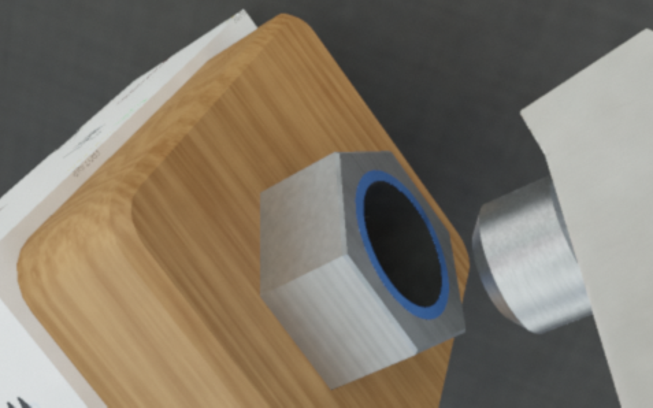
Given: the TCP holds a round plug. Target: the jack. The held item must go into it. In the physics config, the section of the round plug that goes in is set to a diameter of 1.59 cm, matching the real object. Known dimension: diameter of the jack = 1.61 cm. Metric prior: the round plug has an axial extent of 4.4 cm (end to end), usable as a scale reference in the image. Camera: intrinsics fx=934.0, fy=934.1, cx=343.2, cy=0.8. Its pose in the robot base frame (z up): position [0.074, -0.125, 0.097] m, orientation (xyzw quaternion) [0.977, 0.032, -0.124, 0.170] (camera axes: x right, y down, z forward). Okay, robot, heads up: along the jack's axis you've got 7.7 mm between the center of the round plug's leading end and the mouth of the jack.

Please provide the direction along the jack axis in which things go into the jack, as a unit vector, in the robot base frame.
[-0.79, -0.61, 0.00]

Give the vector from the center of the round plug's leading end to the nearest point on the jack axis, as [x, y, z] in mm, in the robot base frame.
[-5.3, 6.9, 0.0]

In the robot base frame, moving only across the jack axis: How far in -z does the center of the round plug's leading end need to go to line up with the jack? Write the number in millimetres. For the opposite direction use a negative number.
0.0

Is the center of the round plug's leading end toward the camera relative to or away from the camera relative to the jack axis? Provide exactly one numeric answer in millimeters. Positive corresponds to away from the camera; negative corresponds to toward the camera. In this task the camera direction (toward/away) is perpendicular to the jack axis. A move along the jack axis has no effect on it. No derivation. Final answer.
+3.8

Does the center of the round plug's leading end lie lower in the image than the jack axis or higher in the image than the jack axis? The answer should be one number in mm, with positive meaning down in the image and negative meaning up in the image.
+7.8

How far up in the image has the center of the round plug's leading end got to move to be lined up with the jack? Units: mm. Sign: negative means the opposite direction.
+7.8

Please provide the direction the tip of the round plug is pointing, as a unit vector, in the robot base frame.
[-0.82, -0.57, 0.04]

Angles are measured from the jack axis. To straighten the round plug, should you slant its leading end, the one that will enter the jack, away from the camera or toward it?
away

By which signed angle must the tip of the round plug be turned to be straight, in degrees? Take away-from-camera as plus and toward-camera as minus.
+3°

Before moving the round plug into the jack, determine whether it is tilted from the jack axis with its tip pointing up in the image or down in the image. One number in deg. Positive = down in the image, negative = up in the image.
-1

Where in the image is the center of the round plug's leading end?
(496, 273)

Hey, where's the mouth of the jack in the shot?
(403, 242)

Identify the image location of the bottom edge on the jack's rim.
(431, 306)

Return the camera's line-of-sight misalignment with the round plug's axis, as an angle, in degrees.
71

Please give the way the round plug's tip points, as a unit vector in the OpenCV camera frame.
[-0.81, 0.46, 0.35]

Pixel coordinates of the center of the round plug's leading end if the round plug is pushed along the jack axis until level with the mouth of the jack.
(443, 297)

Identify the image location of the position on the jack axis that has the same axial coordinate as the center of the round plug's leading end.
(456, 217)

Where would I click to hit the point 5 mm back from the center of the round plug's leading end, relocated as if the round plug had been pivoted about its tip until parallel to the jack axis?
(532, 257)

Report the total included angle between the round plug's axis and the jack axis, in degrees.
3
